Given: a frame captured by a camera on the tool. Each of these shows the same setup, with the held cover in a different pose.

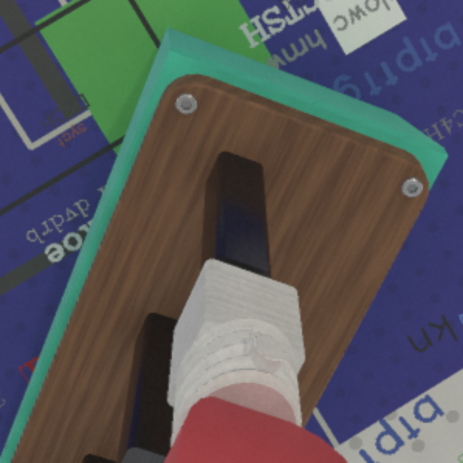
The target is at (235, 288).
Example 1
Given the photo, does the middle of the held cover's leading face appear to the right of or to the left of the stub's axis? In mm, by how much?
0.0 mm

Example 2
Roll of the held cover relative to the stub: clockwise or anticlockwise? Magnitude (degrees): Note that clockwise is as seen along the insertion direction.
0°

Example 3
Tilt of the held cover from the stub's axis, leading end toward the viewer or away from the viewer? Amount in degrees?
0°

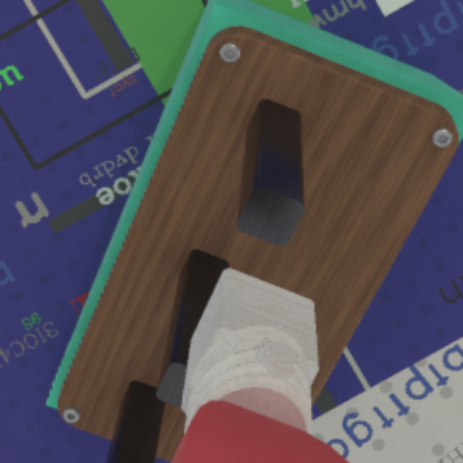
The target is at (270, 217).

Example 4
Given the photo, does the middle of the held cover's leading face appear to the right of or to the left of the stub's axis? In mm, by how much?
2.6 mm left

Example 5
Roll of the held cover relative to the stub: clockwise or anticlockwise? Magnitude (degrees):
0°

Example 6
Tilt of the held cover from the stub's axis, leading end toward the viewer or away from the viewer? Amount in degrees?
3° away

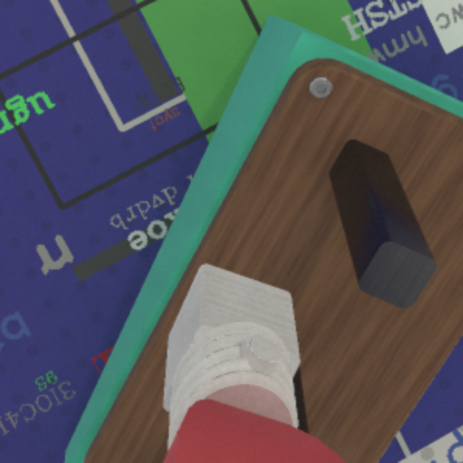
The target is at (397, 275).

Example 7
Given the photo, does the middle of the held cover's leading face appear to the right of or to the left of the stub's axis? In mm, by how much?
31.2 mm left

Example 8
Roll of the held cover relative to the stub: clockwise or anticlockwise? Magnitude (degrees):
4° anticlockwise

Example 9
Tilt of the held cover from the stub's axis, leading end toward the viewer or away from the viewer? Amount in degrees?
0°
